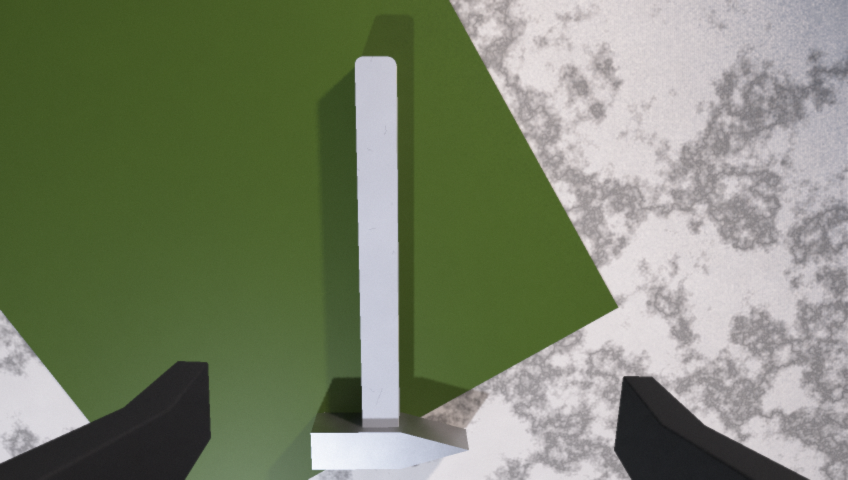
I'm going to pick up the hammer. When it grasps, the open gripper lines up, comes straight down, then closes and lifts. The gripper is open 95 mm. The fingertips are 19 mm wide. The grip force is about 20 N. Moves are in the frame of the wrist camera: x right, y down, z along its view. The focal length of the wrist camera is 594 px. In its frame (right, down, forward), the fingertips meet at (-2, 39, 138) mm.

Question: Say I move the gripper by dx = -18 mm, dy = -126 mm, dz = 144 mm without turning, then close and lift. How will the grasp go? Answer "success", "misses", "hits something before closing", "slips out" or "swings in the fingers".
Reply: swings in the fingers

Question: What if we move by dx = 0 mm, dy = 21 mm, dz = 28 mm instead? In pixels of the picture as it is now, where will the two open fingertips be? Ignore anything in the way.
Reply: (245, 451) and (586, 461)

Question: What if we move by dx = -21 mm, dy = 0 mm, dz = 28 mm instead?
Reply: (169, 373) and (509, 384)

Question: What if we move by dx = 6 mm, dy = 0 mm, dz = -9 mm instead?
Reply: (222, 413) and (660, 427)

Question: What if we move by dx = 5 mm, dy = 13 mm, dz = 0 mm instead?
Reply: (231, 457) and (639, 469)

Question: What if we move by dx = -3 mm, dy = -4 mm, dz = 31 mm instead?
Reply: (239, 357) and (573, 368)

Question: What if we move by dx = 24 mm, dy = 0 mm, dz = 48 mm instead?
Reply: (342, 359) and (643, 369)

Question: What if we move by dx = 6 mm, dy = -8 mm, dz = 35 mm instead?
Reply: (274, 341) and (600, 352)

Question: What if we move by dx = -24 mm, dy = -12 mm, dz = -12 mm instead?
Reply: (71, 359) and (522, 373)
